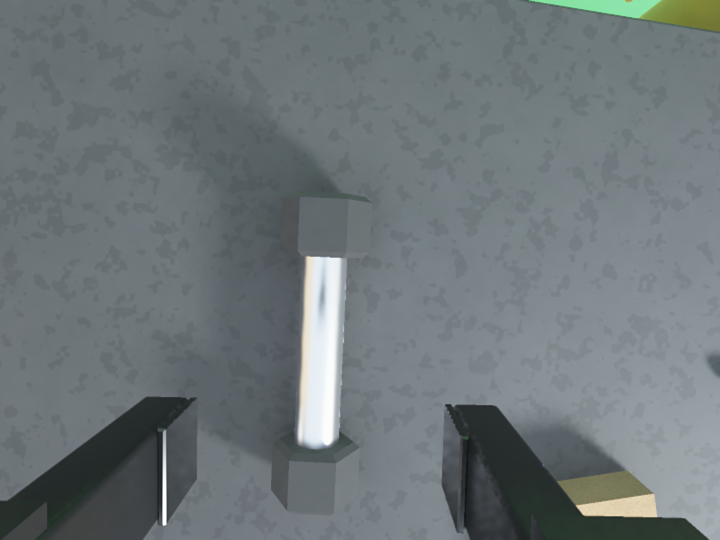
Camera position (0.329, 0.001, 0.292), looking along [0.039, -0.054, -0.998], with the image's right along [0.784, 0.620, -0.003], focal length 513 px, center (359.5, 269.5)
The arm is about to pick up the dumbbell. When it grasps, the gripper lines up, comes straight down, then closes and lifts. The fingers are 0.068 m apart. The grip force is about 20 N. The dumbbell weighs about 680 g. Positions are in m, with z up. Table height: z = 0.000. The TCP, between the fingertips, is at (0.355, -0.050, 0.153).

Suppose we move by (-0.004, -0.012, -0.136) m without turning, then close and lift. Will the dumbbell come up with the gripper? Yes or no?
Yes

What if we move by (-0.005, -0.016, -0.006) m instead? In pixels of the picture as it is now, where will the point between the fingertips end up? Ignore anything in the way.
(273, 464)

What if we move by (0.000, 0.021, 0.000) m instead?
(366, 383)

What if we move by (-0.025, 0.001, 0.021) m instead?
(231, 407)

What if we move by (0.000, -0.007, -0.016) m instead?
(310, 437)

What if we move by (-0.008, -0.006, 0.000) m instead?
(283, 439)

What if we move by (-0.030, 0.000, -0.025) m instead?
(252, 353)

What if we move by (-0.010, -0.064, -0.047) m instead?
(203, 506)

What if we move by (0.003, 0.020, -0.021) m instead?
(370, 371)
